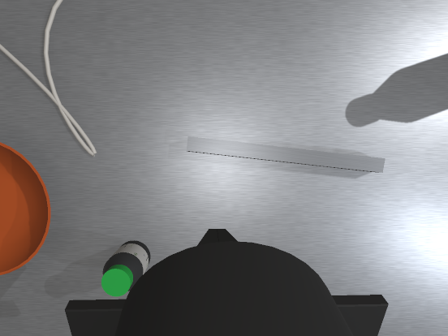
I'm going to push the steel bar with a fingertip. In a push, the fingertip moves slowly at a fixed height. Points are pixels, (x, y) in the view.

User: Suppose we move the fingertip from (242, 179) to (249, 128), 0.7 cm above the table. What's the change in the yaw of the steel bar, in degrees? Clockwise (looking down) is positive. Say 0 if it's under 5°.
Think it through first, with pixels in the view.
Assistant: In the view, it goes mostly up.
The center of mass is at (283, 154).
The push's line passes left of the center of mass.
Pushing up, left of the center of mass, turns it clockwise.
Answer: 18
